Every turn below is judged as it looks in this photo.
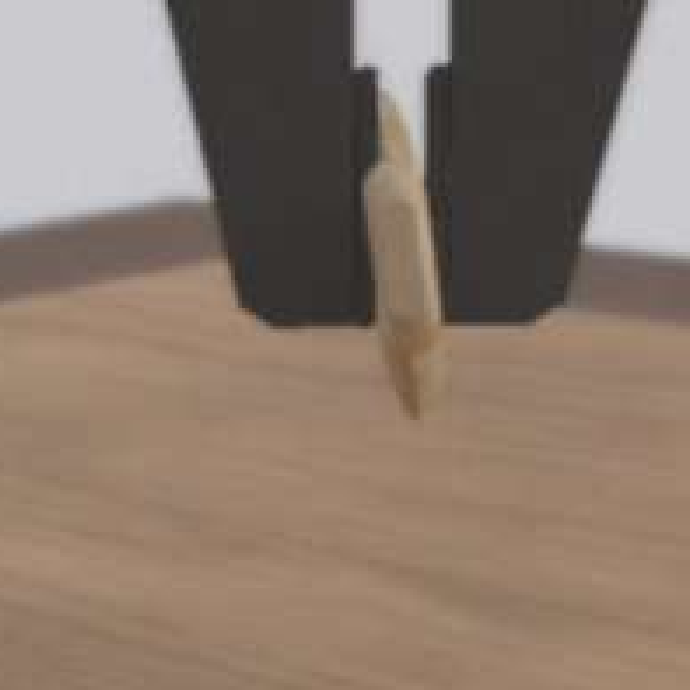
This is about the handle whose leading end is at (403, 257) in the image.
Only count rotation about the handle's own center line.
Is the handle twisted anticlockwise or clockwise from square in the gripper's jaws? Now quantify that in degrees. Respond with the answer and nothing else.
anticlockwise, 8°
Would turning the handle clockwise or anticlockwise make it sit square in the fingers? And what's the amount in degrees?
clockwise, 8°
